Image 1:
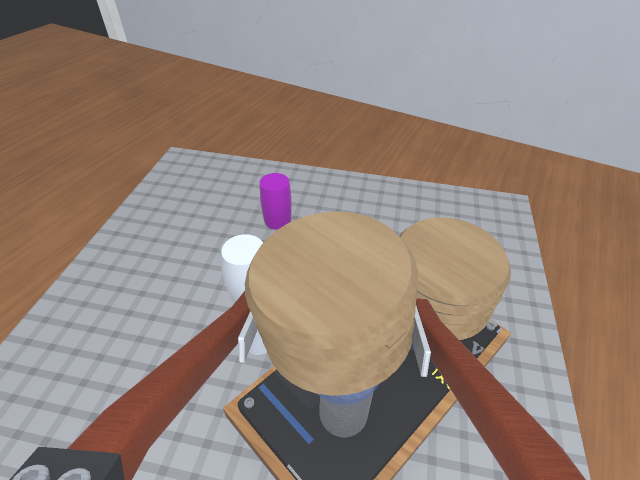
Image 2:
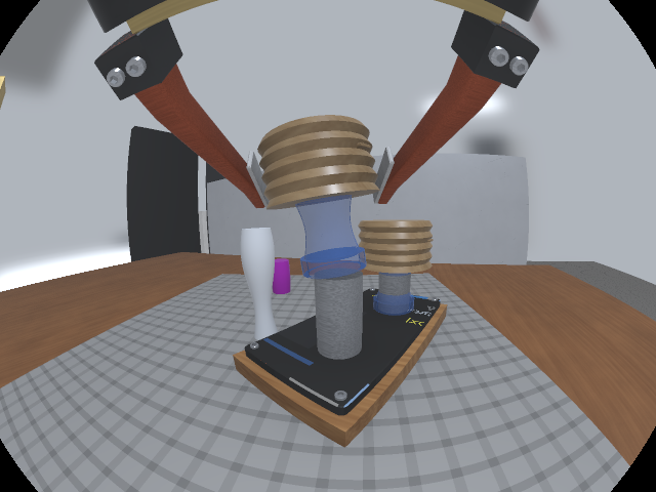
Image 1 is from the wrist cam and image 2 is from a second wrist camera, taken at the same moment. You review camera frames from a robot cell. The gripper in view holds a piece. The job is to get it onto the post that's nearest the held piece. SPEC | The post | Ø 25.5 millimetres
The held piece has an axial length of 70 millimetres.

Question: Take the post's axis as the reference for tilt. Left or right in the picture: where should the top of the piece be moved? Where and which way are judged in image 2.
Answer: Right
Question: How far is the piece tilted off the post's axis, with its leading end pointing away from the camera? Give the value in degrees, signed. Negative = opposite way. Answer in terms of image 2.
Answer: +1
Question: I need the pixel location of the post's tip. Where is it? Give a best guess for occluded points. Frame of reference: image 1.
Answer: (348, 372)
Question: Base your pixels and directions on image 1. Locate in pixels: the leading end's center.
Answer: (344, 368)
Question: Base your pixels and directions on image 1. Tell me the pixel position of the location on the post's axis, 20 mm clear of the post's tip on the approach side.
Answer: (351, 349)
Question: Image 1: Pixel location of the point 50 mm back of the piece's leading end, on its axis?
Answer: (334, 301)
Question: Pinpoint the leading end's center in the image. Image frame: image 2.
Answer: (334, 269)
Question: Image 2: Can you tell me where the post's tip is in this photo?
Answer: (338, 273)
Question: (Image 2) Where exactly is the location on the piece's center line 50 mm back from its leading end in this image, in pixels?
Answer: (318, 173)
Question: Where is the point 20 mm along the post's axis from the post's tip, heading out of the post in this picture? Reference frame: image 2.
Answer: (337, 235)
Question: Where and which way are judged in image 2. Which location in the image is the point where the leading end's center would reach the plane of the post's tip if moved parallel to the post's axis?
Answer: (334, 273)
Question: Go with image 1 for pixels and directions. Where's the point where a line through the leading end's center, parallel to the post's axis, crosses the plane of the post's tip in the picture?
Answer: (344, 370)
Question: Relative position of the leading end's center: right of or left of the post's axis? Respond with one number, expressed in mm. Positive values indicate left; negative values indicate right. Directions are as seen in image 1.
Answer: +1.9
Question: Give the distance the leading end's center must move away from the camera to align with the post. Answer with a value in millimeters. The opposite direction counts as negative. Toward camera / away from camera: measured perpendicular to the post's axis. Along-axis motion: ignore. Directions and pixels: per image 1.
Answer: -0.3
